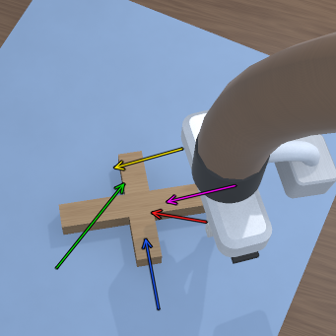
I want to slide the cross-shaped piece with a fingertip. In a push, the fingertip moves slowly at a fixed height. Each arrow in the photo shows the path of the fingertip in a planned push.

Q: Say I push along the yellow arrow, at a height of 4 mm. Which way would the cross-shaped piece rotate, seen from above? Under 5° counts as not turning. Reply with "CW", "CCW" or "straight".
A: CCW
